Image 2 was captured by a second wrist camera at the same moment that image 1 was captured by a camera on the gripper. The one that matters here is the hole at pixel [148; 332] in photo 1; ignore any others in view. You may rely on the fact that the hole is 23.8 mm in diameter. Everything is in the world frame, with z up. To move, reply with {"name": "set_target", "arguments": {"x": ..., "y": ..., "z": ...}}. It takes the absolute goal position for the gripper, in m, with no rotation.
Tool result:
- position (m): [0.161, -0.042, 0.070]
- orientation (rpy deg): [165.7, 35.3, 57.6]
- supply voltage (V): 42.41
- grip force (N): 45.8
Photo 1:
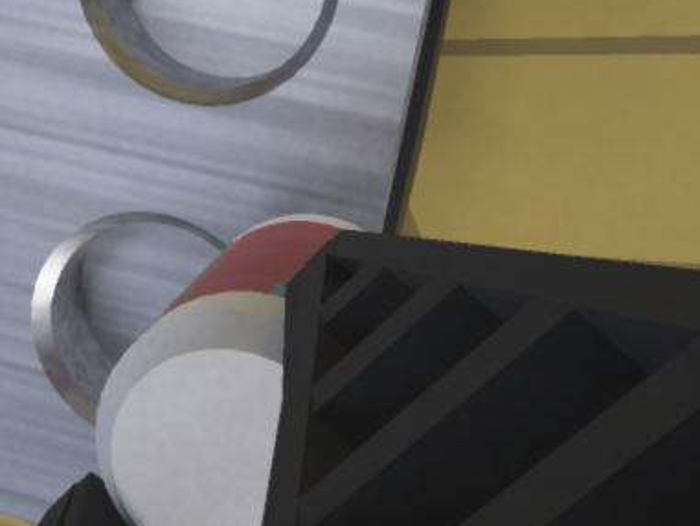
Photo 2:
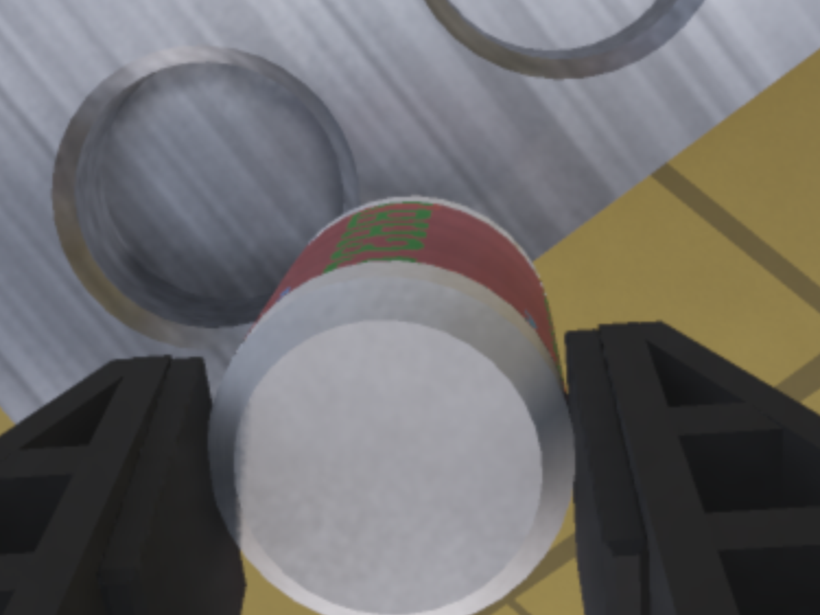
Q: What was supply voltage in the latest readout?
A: 42.41 V
